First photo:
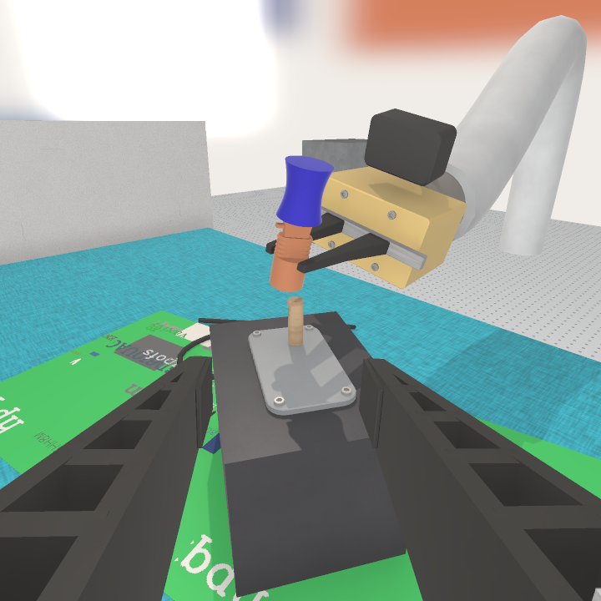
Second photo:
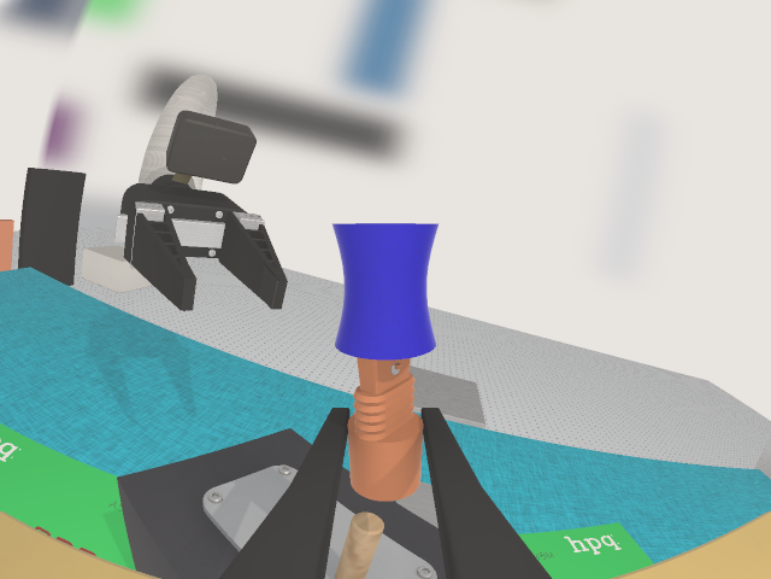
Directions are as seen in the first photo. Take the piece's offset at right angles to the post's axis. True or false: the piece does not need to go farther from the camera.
False
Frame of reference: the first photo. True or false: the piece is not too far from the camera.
True
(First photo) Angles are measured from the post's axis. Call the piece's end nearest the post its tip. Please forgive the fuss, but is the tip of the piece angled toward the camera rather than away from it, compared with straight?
No
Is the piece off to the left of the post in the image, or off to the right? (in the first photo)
It's off to the left.
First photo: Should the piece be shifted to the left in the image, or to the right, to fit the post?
It should be shifted to the right.
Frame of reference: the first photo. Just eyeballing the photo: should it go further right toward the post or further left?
It should go further right.
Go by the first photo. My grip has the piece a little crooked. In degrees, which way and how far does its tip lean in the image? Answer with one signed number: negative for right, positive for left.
10.1°
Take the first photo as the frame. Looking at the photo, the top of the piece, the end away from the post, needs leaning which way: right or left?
left
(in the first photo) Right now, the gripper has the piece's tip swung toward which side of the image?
Left
